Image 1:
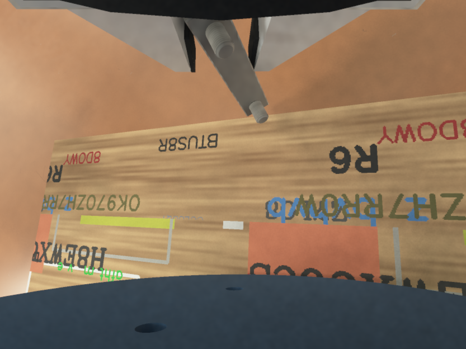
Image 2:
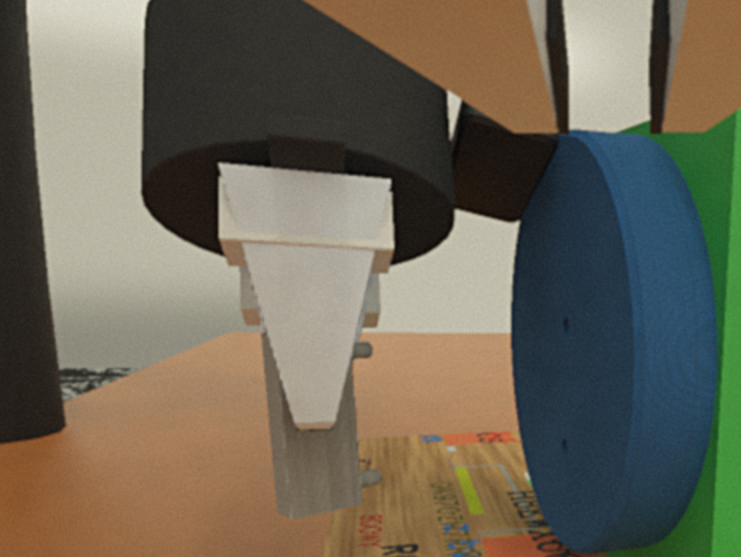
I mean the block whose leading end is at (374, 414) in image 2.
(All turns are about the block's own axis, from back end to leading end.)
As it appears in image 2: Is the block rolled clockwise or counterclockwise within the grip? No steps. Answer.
clockwise
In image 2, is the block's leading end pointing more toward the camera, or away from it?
away
